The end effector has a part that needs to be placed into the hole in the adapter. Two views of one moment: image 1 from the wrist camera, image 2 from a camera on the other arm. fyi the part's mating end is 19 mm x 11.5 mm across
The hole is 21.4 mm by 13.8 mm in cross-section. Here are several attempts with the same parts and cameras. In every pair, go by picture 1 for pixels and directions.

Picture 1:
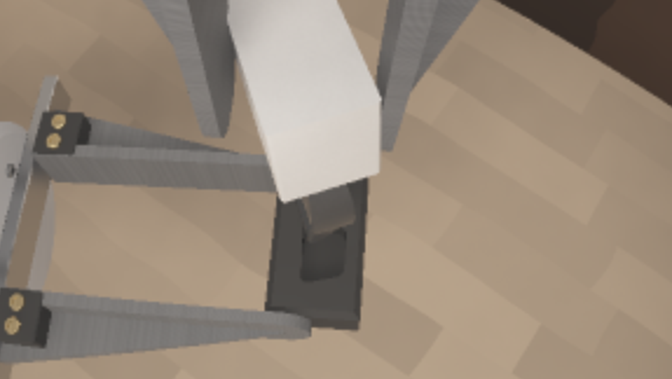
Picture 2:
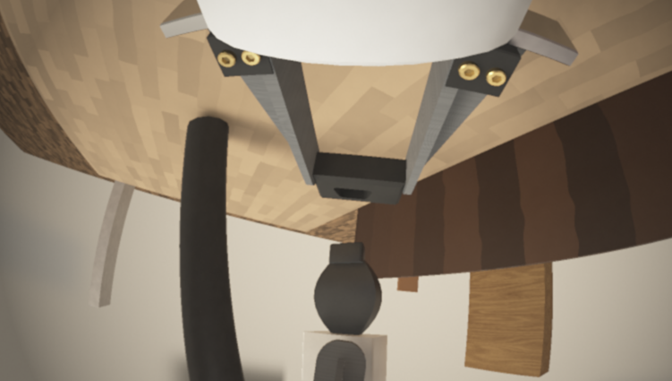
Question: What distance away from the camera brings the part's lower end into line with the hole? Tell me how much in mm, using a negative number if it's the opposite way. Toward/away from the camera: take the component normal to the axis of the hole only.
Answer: -1.6
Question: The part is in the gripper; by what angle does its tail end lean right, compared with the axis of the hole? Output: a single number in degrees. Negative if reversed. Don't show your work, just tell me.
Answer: -3
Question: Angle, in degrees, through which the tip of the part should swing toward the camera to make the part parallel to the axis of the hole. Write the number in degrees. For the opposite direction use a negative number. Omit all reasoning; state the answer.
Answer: -4

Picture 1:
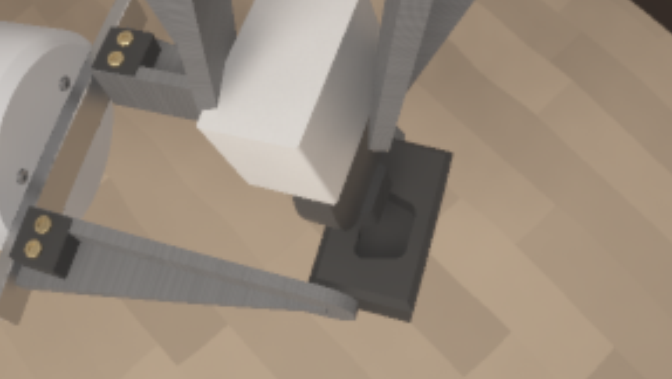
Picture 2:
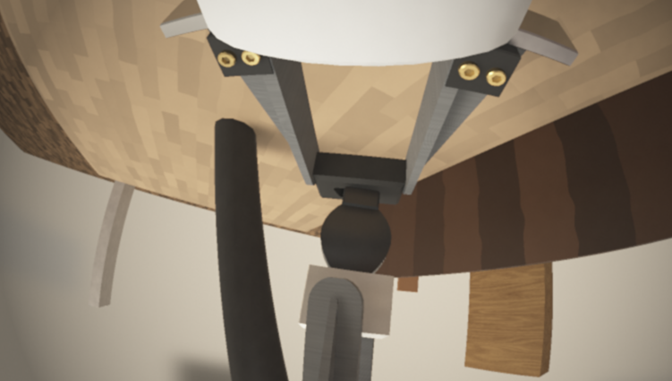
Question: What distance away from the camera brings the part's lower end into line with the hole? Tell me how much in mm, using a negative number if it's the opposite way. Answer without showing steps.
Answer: -6.9
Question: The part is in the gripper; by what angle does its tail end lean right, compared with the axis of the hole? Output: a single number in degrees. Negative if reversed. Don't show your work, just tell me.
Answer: -12
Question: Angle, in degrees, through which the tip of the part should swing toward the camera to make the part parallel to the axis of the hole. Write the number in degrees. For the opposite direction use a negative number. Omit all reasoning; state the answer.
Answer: -2
